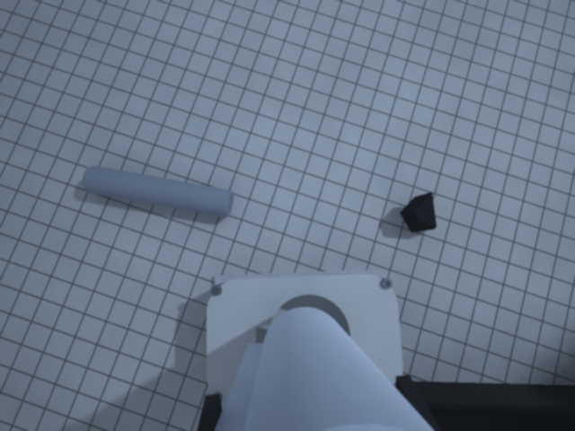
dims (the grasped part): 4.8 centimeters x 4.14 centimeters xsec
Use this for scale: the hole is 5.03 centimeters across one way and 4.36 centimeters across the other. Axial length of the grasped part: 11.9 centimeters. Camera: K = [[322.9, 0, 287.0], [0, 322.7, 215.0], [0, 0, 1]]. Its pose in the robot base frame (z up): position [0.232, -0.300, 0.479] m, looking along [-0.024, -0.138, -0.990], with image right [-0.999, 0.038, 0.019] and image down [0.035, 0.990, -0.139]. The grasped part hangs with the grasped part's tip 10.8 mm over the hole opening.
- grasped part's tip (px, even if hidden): [304, 349]
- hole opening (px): [309, 336]
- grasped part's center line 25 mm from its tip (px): [309, 365]
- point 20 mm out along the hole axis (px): [313, 346]
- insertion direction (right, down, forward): [-0.02, 0.14, 0.99]
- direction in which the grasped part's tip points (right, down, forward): [-0.02, 0.14, 0.99]
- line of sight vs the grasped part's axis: 15.1 degrees
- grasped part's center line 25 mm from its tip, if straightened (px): [309, 365]
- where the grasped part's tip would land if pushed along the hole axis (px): [303, 343]

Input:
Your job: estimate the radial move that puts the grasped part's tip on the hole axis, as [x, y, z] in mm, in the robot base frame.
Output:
[-3.5, -3.6, 0.0]

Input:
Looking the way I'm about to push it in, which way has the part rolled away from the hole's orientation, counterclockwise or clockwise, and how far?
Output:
Counterclockwise, 2.8°.

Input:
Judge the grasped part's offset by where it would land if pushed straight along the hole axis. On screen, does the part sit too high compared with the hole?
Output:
No

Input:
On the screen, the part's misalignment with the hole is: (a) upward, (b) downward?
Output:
(b) downward

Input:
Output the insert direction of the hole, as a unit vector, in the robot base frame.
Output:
[0.00, 0.00, -1.00]
